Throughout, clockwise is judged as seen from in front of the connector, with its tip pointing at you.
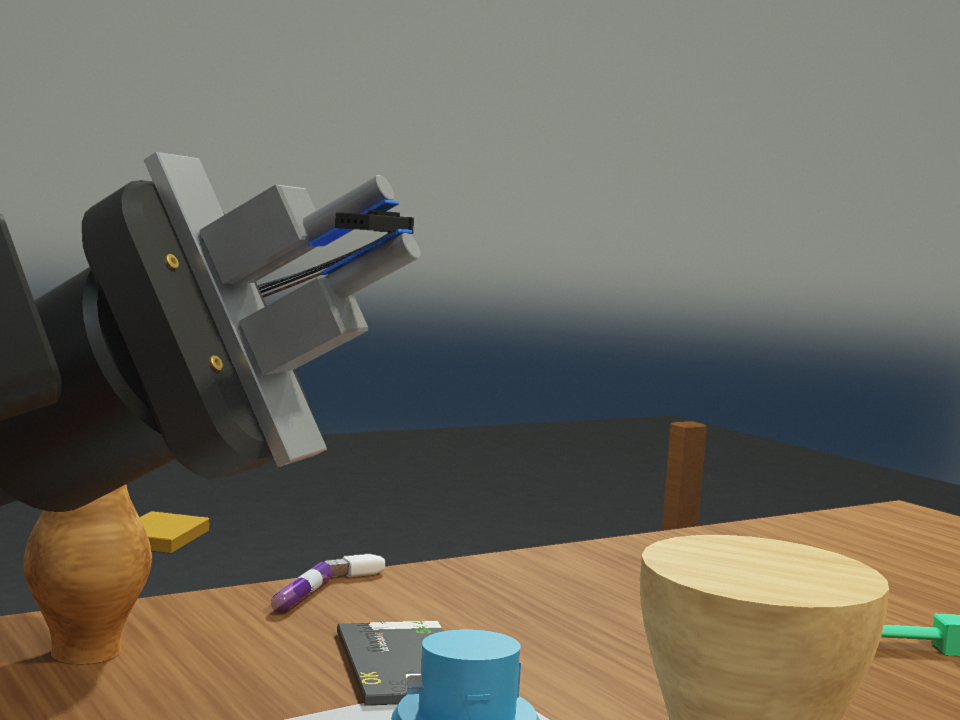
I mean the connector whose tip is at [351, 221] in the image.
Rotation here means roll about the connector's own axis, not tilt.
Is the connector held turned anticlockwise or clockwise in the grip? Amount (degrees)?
30.1° clockwise
